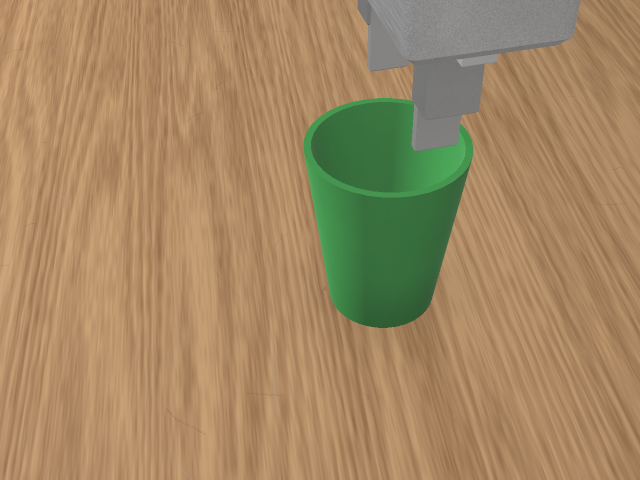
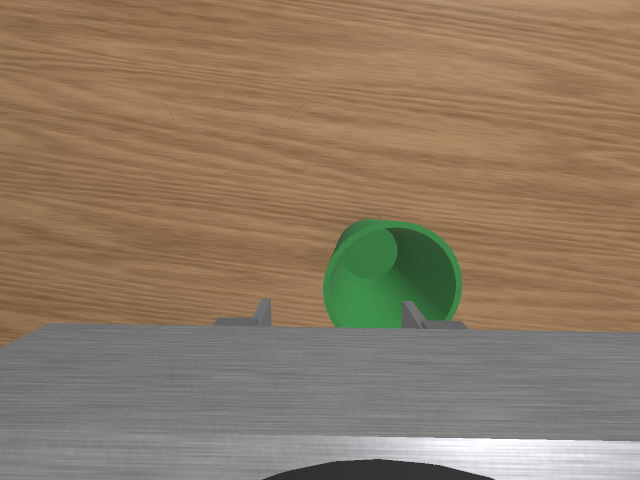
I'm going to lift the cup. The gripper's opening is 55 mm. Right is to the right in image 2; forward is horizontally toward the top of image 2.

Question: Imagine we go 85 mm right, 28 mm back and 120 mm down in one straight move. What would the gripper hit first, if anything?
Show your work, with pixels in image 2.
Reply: Path of the gripper's tip: (336, 317) to (434, 285)
Height above the table: 137 mm to 17 mm
After 54 mm, a finger hits the cup at (333, 312).
Answer: The cup
